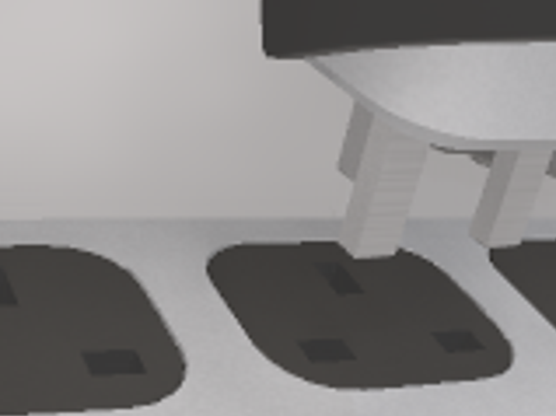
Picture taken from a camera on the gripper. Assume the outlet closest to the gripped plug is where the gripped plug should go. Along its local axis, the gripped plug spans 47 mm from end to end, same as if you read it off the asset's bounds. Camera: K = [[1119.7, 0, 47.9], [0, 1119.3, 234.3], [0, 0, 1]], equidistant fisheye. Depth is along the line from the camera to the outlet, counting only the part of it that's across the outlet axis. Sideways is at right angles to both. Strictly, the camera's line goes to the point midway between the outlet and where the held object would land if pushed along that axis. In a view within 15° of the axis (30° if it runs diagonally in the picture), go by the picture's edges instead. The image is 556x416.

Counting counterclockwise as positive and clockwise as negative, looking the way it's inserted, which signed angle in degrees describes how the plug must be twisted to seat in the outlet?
-4°
